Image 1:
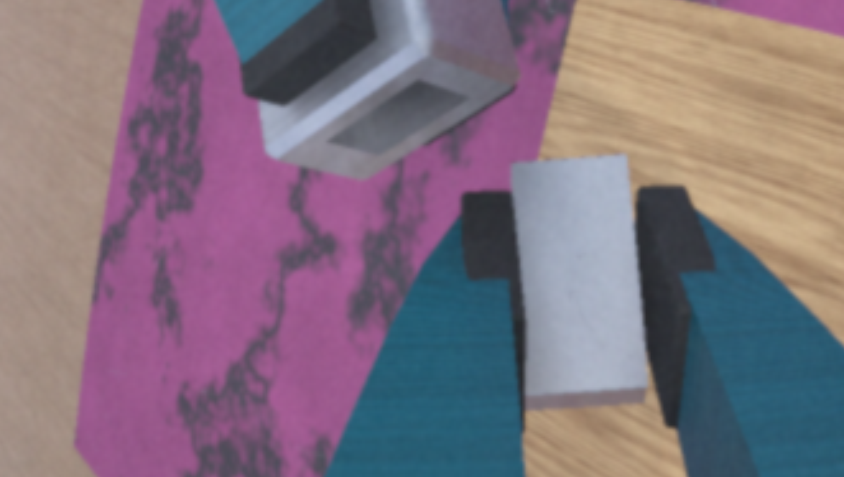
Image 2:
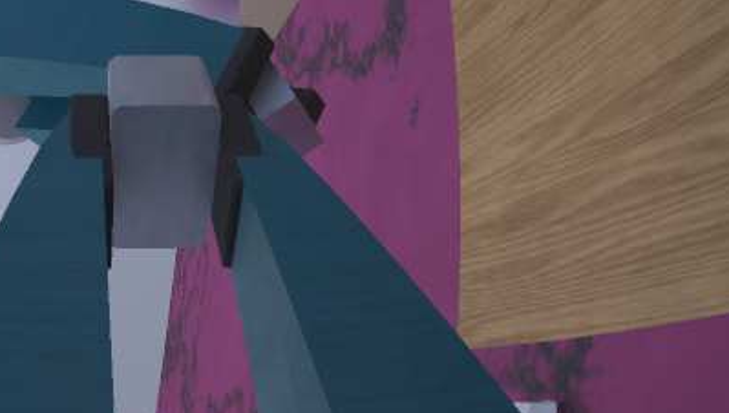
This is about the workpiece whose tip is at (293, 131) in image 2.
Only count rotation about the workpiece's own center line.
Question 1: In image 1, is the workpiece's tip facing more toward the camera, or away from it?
Away
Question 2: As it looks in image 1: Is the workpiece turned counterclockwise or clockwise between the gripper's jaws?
Counterclockwise
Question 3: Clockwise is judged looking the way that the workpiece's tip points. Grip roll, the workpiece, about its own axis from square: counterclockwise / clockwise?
Counterclockwise
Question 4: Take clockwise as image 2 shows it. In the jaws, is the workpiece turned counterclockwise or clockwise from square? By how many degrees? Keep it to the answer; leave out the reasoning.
5.7° clockwise
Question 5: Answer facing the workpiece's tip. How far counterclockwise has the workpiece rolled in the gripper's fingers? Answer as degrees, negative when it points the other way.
-5.7
